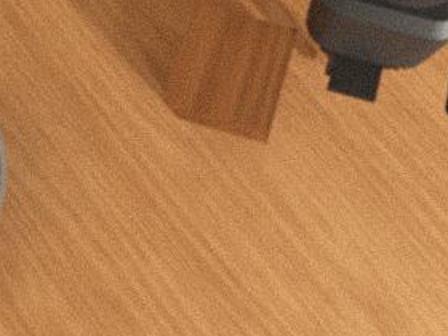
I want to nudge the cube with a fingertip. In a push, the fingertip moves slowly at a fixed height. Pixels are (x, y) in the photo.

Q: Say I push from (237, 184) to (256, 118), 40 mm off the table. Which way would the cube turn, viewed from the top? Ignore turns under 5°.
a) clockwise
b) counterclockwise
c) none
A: b
